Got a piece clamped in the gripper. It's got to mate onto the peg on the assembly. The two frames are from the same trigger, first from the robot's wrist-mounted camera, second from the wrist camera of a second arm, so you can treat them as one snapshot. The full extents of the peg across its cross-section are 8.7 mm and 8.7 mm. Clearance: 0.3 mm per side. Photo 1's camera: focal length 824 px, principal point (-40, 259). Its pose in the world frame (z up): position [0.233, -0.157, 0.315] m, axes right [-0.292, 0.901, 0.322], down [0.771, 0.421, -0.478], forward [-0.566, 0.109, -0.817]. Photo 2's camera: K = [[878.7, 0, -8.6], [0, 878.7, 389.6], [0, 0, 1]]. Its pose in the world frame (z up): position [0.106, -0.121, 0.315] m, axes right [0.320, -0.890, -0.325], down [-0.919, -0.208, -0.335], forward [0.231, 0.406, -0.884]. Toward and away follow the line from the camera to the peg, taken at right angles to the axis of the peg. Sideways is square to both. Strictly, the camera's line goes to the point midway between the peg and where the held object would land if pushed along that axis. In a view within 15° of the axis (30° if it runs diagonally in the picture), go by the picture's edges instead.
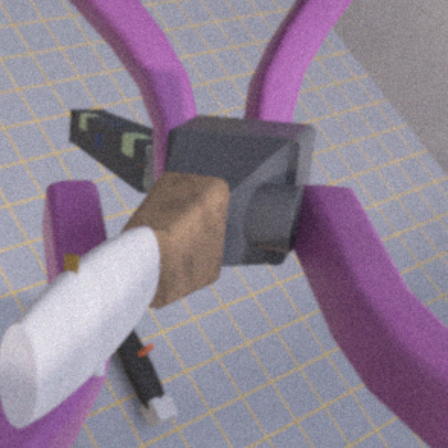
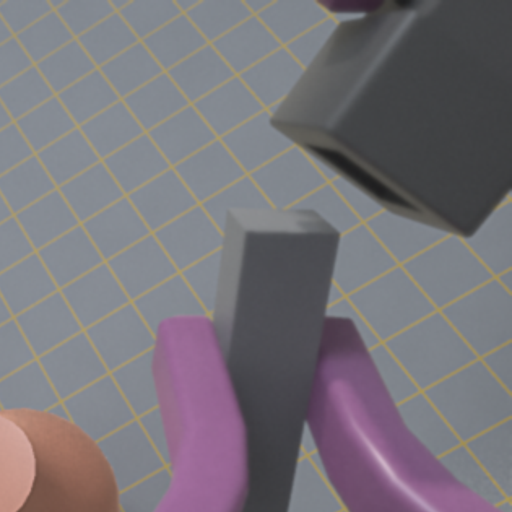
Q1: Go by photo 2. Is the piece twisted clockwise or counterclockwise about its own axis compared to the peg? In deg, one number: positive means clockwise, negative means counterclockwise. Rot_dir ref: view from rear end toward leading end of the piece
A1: 0
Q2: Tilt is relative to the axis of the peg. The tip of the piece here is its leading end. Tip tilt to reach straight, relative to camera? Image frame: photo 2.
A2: 18° away from the camera.
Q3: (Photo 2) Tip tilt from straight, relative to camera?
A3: 18° toward the camera.
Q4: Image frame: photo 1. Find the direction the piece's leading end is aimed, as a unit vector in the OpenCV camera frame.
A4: [0.53, -0.30, 0.79]
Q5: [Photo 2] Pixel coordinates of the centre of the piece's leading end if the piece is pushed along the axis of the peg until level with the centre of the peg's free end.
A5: (349, 239)
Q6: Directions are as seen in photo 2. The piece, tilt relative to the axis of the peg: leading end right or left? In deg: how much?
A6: 28° left
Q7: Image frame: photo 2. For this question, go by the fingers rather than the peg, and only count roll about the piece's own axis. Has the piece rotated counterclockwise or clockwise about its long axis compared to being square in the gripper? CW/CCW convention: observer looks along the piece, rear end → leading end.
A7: counterclockwise
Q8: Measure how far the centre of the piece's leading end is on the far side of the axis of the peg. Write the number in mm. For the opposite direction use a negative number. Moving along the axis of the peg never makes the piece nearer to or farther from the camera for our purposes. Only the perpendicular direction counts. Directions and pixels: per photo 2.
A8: -4.8
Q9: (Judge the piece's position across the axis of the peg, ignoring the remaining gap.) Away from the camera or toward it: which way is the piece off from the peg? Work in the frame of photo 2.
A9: toward
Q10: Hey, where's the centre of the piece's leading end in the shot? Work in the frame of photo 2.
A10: (361, 176)
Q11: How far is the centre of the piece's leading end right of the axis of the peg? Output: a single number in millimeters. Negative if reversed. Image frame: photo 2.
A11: 6.3
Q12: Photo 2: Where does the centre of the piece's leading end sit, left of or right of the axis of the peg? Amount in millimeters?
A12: 6.3 mm right
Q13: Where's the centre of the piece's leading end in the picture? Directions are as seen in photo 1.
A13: (246, 177)
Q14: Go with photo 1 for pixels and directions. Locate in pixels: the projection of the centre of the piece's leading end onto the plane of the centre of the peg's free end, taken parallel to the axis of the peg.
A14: (232, 172)
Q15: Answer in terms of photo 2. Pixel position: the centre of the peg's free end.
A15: (281, 220)
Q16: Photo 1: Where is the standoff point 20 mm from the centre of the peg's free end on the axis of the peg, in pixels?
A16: (319, 249)
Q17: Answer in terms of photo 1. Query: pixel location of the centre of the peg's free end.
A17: (259, 218)
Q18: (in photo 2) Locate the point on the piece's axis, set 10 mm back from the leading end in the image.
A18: (439, 75)
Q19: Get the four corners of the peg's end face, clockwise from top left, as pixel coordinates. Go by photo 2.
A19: (227, 208), (313, 210), (340, 233), (245, 231)
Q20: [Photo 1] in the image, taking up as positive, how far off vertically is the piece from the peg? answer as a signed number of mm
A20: +4.2 mm
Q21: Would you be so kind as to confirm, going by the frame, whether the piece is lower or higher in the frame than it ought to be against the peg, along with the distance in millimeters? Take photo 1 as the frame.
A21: Higher, 4.2 mm
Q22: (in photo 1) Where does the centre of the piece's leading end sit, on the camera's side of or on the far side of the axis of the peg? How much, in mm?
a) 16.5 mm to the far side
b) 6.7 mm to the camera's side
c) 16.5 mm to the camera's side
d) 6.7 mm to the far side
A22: b
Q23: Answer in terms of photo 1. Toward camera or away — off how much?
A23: 6.7 mm toward the camera.
